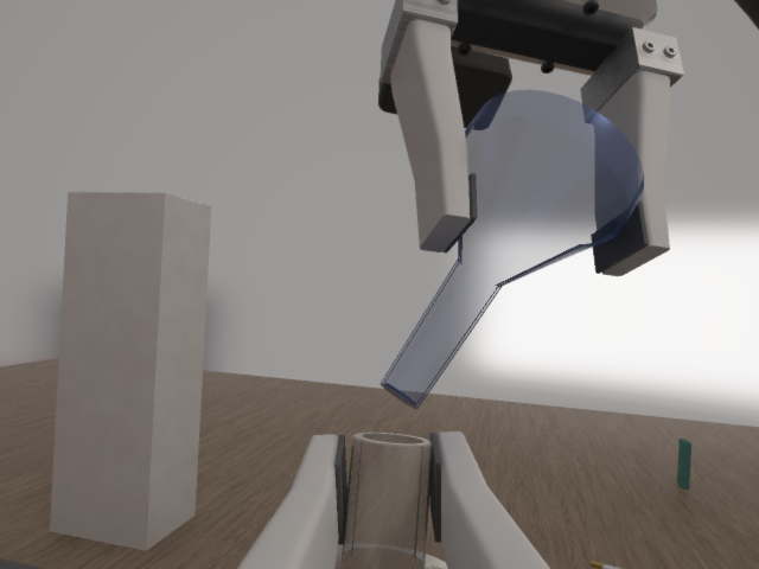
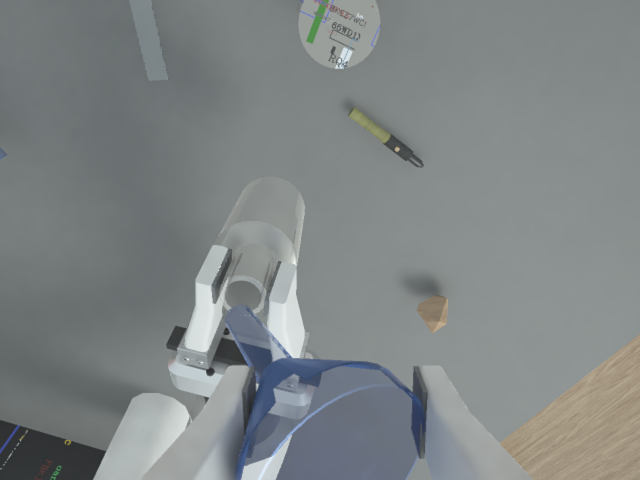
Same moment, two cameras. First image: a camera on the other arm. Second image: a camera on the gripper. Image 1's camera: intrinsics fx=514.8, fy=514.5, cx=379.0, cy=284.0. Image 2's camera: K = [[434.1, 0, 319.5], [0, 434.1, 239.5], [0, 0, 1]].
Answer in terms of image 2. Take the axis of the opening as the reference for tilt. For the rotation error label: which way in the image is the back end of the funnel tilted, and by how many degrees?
Right, 27.6°

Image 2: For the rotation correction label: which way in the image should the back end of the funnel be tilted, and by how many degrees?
Left, 27.6°

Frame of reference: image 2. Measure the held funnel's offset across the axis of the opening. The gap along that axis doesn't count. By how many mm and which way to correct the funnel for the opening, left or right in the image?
1 mm left

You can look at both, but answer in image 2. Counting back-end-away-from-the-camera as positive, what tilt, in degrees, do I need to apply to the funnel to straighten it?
13.7 degrees

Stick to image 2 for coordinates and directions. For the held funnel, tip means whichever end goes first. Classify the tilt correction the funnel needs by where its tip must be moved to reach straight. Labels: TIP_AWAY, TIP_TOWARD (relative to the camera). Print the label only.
TIP_TOWARD

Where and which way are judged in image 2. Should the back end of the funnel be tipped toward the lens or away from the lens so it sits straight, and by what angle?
Away from the lens, 13.7°

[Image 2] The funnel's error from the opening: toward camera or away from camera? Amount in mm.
Away from camera, 3 mm.
